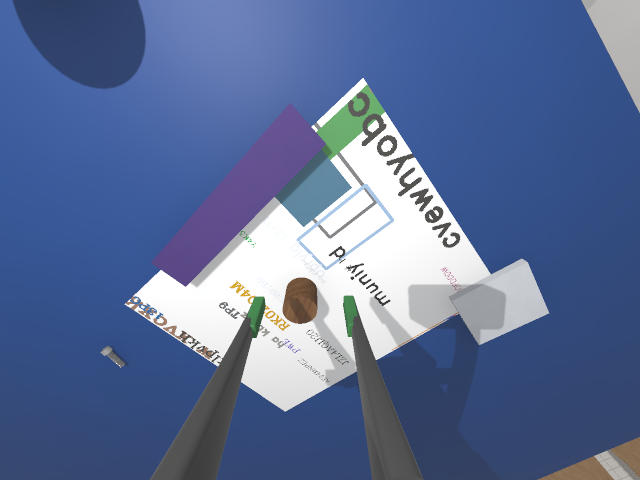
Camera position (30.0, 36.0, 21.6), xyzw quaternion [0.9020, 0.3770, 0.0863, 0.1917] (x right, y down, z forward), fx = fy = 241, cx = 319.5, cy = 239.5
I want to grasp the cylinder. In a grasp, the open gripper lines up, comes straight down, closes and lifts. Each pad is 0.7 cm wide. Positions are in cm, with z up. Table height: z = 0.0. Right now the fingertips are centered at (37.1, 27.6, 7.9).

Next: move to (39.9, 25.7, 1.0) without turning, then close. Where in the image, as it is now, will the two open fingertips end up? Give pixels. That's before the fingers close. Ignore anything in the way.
(287, 284) and (341, 283)

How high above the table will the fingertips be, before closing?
1.0 cm

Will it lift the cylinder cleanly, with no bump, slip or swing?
No

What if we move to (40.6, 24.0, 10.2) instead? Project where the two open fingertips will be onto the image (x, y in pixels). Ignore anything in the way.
(262, 380) and (340, 379)

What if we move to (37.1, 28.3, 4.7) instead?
(278, 272) and (345, 271)

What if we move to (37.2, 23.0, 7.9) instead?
(226, 337) and (298, 336)

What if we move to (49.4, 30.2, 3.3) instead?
(385, 327) and (439, 326)
